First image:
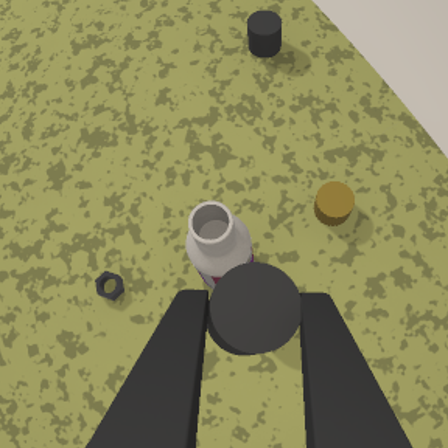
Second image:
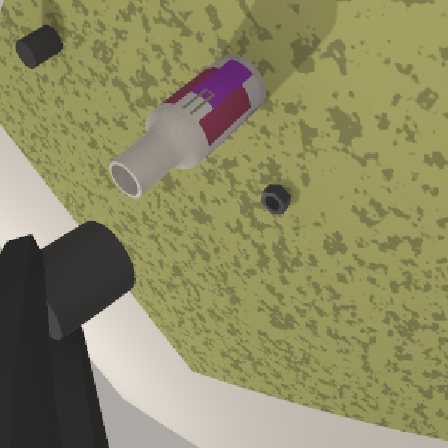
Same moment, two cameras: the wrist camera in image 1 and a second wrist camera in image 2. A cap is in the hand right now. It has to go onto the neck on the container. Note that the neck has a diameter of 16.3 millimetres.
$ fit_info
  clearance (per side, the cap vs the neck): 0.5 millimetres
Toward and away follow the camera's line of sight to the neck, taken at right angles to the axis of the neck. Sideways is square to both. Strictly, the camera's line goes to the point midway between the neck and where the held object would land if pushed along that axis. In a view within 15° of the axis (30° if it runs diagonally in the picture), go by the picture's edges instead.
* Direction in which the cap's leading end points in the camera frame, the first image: [-0.17, 0.33, 0.93]
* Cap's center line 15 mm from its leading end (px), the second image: (60, 287)
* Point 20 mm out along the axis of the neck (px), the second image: (83, 214)
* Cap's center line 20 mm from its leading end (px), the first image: (255, 308)
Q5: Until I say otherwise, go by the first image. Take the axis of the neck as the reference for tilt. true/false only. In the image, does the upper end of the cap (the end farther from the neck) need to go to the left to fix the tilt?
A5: true
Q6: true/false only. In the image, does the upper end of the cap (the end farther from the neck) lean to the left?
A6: false
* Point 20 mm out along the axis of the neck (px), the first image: (203, 202)
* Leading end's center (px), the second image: (108, 255)
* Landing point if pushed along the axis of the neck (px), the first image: (249, 329)
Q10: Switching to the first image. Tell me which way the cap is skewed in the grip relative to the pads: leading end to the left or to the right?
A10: Left
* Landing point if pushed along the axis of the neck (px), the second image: (197, 175)
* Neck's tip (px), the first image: (210, 221)
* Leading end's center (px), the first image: (243, 317)
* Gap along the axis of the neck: 34.9 mm
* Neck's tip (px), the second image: (124, 180)
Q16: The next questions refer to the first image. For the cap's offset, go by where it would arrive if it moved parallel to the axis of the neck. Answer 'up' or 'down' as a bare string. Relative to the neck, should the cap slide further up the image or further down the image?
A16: up
